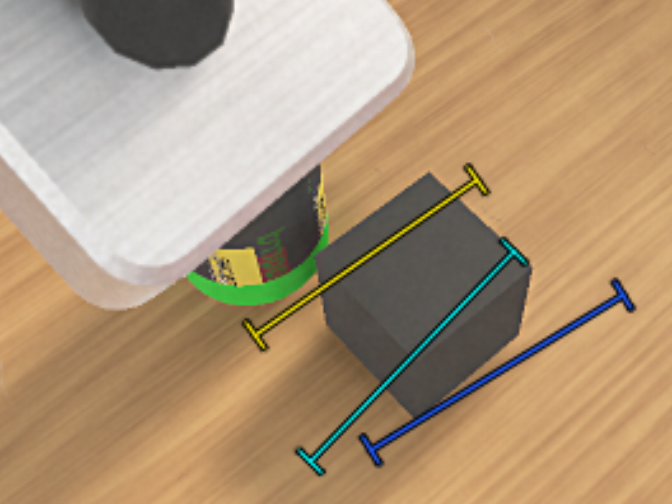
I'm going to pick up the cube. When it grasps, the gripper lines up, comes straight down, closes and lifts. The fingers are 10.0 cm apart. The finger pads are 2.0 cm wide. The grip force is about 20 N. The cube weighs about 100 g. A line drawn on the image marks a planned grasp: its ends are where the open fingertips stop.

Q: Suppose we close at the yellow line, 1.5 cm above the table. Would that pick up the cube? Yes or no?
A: Yes
